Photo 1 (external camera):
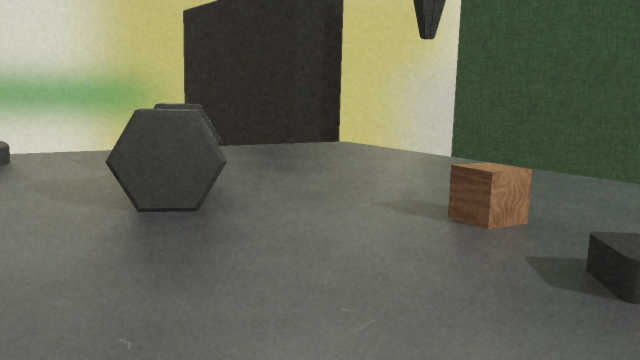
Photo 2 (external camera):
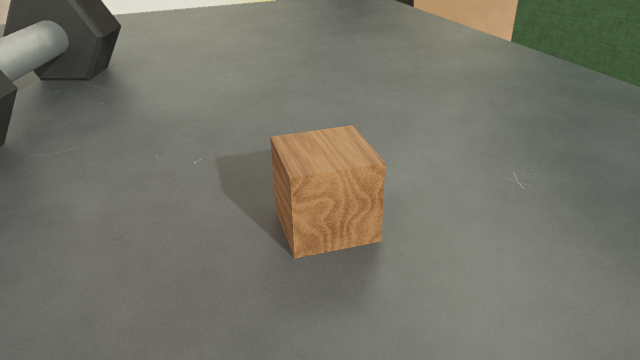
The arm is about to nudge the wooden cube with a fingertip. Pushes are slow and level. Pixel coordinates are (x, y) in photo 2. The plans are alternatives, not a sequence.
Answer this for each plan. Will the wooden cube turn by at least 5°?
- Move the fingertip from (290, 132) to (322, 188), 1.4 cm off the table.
No.
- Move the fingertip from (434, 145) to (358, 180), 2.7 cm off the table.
Yes.
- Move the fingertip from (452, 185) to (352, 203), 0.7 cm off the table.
No.
